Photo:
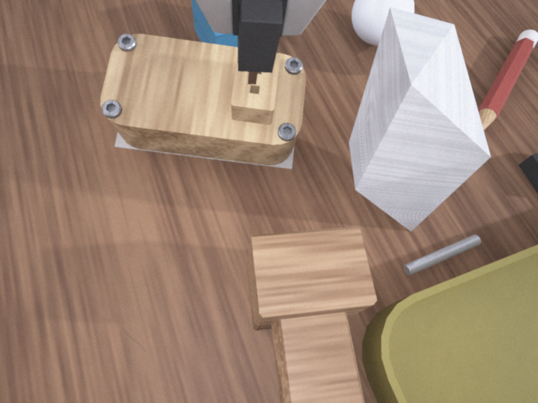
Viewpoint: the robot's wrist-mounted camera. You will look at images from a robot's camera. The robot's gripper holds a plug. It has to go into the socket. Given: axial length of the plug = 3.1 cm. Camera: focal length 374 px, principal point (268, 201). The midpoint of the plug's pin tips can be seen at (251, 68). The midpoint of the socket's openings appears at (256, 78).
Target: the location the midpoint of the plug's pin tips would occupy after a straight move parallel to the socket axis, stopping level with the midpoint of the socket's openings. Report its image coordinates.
(249, 103)
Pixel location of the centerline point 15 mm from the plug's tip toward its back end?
(255, 35)
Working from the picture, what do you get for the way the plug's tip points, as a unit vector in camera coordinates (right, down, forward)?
[-0.11, 0.23, 0.97]
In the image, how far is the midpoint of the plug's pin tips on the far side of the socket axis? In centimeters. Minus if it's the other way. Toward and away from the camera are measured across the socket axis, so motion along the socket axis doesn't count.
-1.0
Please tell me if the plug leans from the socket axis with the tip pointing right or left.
Left
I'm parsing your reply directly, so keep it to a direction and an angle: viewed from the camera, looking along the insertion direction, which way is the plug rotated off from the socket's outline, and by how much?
counterclockwise 7°
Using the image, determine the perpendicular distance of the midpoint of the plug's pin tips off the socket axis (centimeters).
1.0
